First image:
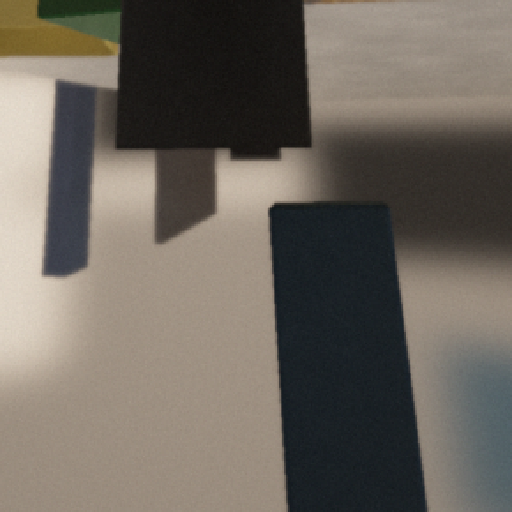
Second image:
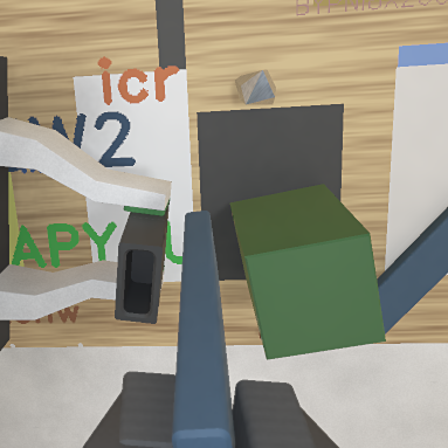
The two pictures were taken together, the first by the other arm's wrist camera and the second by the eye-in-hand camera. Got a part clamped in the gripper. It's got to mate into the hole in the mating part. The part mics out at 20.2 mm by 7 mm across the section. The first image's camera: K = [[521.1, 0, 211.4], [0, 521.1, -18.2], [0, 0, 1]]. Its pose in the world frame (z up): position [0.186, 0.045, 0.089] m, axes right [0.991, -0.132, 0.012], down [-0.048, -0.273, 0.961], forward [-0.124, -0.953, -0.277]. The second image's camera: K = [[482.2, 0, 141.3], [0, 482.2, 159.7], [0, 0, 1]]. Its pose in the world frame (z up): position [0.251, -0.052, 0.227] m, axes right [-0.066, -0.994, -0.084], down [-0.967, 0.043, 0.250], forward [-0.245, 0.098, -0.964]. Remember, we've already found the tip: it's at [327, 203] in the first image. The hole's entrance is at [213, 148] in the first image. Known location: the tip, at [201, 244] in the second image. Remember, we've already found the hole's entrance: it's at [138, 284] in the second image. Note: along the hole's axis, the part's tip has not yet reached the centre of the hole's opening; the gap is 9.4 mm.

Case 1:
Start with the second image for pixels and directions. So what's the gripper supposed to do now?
Roll the part 13° clockwise, as seen from its back end. Move the part 17 mm to the left and 20 mm away from the viewer. Then guide it straight in.

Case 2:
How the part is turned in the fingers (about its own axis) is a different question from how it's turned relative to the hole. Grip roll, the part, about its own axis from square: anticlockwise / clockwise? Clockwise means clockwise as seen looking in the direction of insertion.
anticlockwise
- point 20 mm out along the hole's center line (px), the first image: [215, 304]
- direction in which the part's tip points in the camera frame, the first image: [-0.03, -0.95, 0.30]
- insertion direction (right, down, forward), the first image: [-0.01, -0.96, 0.30]
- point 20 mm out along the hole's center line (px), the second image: [129, 320]
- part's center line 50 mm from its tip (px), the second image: [205, 354]
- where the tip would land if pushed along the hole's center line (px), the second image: [201, 231]
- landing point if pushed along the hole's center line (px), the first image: [323, 146]
